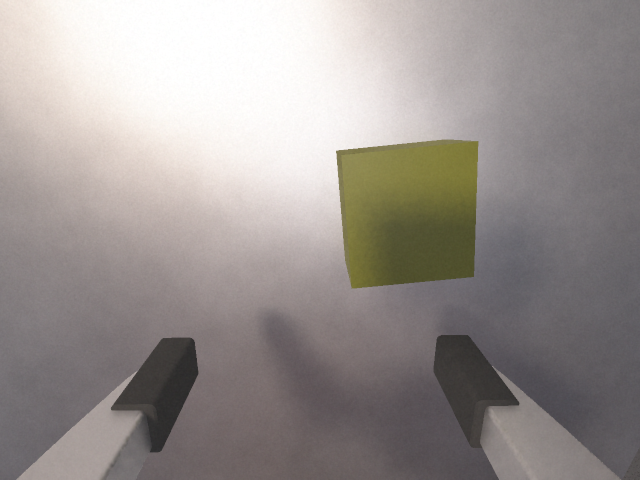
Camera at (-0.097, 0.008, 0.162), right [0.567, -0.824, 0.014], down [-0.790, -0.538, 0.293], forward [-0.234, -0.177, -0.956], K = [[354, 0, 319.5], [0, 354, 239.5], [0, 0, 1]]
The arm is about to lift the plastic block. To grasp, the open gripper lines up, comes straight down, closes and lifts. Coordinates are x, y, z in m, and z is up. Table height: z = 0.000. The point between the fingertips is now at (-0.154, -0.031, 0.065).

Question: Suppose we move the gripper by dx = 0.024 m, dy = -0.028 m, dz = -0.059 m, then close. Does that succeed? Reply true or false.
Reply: false
